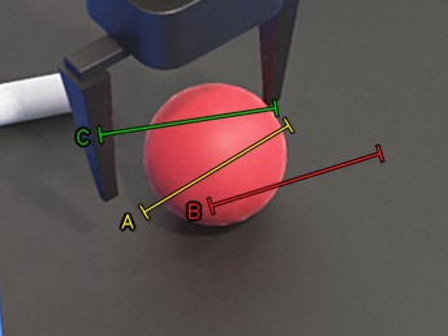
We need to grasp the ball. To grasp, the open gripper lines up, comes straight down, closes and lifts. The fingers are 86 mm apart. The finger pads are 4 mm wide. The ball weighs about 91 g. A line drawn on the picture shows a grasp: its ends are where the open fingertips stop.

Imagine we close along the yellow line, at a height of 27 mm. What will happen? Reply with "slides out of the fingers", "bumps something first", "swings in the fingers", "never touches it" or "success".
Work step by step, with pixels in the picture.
Open fingertips: [144, 212] and [288, 125]
Way in: clear.
The fingers overlap it by 39 mm from their tips.
Width at the pads: 65 mm
Once gripped, the pads press on it head-on.
Weight: about 91 g
Center of mass: [214, 154], 3 mm horizontally from the middle of where it's gripped
The pads can hold that.
Answer: success
